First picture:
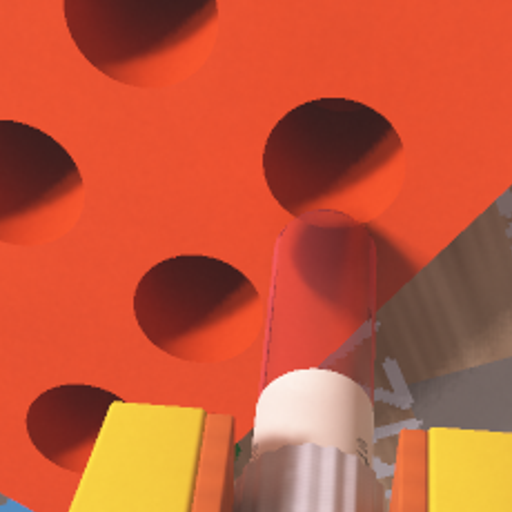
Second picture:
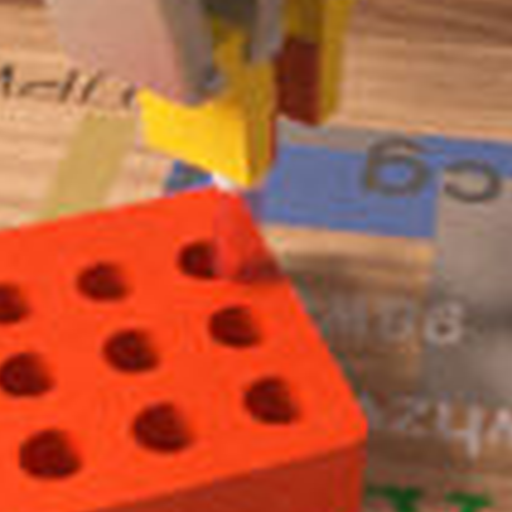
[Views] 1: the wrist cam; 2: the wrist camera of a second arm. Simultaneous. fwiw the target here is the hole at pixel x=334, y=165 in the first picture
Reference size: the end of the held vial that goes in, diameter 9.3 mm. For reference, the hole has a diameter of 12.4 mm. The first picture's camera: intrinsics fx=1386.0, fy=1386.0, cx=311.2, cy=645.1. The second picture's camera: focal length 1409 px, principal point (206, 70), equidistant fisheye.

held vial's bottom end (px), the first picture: (325, 250)
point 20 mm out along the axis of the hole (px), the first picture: (322, 305)
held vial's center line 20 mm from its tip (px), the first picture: (316, 393)
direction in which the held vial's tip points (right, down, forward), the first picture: [0.04, -0.76, 0.65]
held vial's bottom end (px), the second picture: (239, 271)
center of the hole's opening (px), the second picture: (207, 259)
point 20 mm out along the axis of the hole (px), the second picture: (204, 177)
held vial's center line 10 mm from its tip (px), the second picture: (239, 230)
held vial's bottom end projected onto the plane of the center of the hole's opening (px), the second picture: (239, 275)
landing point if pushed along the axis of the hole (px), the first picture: (326, 244)

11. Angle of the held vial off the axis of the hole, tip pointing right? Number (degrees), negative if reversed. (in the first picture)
-1

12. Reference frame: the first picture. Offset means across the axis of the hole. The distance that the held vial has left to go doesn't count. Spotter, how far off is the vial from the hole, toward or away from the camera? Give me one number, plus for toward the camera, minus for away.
-7.9 mm

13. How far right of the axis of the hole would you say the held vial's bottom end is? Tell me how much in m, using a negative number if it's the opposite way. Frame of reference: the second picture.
0.0062

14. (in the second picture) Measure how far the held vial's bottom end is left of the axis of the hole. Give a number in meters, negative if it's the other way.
-0.0062
